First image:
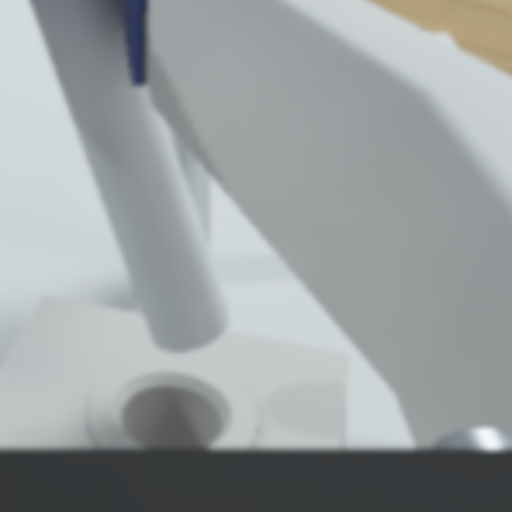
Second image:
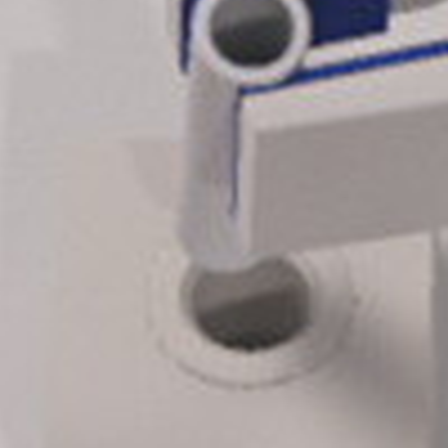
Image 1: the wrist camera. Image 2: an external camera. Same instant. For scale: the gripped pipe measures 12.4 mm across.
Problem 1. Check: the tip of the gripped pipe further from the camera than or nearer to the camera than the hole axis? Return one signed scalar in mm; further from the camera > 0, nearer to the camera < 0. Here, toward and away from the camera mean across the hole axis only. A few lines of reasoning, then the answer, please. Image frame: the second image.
The second image: leading end at (225, 221), hole at (250, 295)
The first image: leading end at (191, 323), hole at (171, 410)
Let g be the gap along the axis, d the offset away from the second image's camera, and s the offset to the right in the second image
s ≈ -2.1 mm
In the second image it looks 9.0 mm out along the axis: 0.55 g + 0.83 d = 9.0
In the first image it looks 11.4 mm out along the axis: 0.81 g - 0.05 d - 0.59 s = 11.4
Solving: g = 12.7 mm, d = 2.4 mm
So: +2.4
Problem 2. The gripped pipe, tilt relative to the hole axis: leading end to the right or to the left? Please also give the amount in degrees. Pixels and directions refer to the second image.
4° left
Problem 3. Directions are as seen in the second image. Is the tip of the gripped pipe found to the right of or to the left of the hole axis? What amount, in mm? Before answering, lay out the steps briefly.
Leading end at (225, 221), hole at (250, 295)
Gap along the axis ≈ 12.7 mm
Pushed straight in, it lands at (231, 280)
Its miss has a component of 17.5 px to the left
Scale that way ≈ 8.24 px/mm
Offset = 17.5 / 8.24 = 2.1 mm
So: 2.1 mm left
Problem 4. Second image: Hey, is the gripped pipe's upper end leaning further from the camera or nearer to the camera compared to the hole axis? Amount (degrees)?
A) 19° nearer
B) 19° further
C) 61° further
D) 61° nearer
A
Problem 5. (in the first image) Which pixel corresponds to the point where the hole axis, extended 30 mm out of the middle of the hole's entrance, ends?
(174, 217)
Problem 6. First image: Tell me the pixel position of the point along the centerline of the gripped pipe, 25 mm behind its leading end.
(136, 170)
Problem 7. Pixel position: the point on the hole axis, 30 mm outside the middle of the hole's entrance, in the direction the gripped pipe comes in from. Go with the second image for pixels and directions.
(236, 154)
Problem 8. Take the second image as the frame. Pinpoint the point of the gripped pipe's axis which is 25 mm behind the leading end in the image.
(233, 163)
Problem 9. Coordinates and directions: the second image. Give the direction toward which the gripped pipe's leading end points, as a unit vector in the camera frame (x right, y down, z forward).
[-0.12, 0.21, 0.97]
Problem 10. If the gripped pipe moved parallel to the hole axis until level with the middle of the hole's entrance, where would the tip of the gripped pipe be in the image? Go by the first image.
(189, 403)
